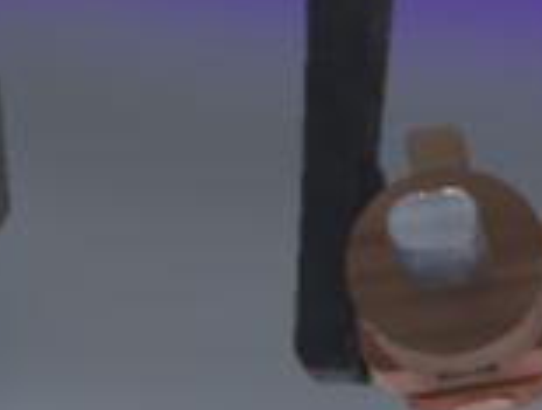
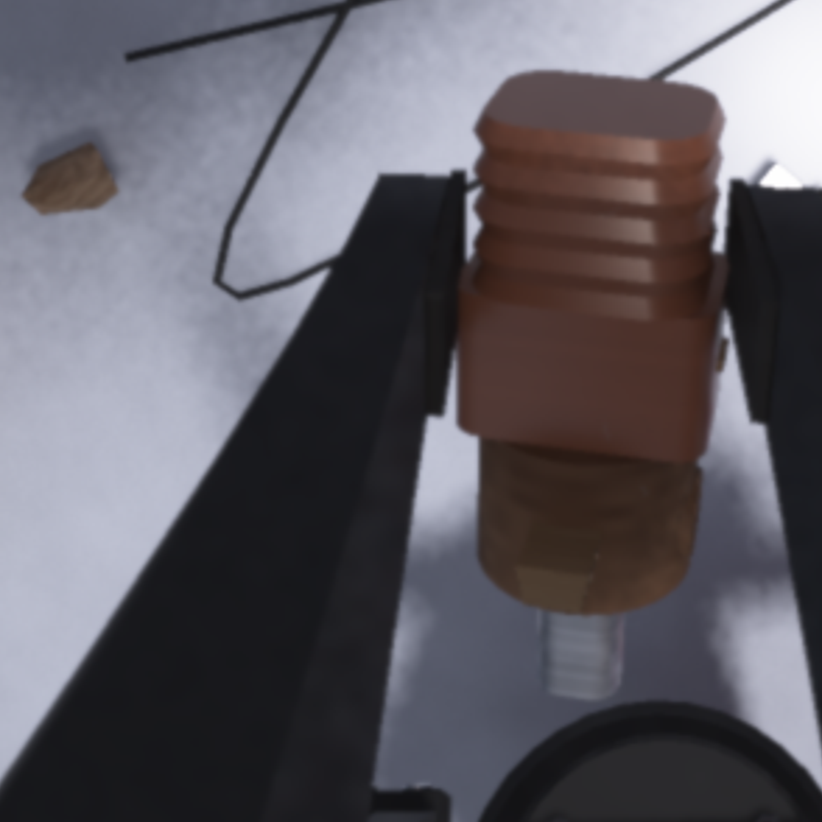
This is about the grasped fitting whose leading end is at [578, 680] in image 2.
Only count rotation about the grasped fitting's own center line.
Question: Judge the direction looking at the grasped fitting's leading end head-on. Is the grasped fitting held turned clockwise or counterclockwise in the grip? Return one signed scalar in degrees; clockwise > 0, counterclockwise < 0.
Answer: -11.1

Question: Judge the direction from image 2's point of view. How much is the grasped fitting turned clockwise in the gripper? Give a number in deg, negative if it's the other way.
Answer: 11.1

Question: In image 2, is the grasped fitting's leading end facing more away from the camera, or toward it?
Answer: away

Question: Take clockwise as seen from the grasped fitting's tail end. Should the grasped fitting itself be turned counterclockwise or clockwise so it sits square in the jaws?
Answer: counterclockwise
